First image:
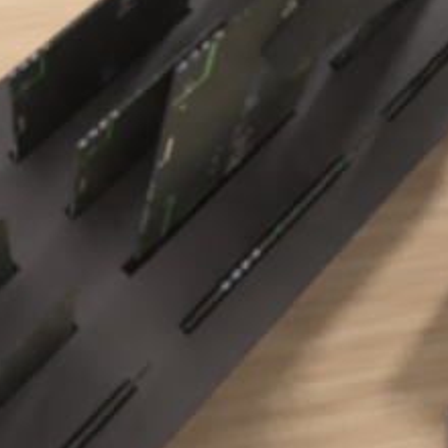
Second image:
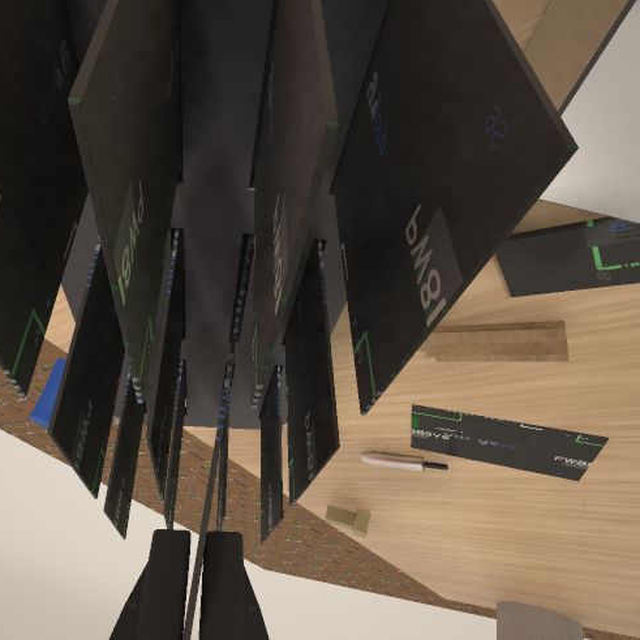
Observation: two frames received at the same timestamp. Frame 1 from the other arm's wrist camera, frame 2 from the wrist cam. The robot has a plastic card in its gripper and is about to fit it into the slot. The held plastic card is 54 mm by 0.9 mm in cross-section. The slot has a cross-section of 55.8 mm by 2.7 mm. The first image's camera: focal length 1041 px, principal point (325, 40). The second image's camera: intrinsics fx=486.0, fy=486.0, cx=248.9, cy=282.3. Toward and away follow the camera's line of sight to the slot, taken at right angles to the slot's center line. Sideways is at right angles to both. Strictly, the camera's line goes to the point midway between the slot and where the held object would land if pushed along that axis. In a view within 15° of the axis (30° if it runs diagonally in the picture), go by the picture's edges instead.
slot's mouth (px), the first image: (213, 185)
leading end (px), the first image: (220, 178)
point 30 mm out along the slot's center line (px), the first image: (234, 149)
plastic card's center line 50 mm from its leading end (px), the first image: (257, 75)
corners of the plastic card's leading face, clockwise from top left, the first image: (138, 253), (290, 108), (293, 110), (141, 256)
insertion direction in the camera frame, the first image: [-0.24, 0.38, 0.89]
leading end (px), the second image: (240, 304)
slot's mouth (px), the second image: (240, 297)
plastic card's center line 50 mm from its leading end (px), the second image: (212, 478)
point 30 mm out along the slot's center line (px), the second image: (237, 392)
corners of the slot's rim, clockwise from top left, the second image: (244, 234), (254, 235), (237, 342), (229, 342)
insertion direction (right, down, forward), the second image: [0.02, -0.81, 0.59]
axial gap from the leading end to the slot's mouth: 3.6 mm
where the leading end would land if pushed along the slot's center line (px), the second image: (241, 294)
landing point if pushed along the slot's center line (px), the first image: (217, 182)
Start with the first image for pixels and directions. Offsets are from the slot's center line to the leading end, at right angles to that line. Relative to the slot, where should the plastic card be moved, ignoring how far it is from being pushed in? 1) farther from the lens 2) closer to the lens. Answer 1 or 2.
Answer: 2
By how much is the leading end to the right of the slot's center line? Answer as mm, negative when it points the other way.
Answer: 0.4
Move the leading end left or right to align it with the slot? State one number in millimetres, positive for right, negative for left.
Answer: -0.4
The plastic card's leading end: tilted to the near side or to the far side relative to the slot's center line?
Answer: near side
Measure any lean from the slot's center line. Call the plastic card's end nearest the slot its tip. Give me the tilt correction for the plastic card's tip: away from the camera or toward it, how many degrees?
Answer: Away from the camera, 7°
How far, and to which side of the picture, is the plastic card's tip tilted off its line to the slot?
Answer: 4° to the right
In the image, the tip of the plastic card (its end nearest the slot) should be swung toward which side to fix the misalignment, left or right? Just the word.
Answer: left
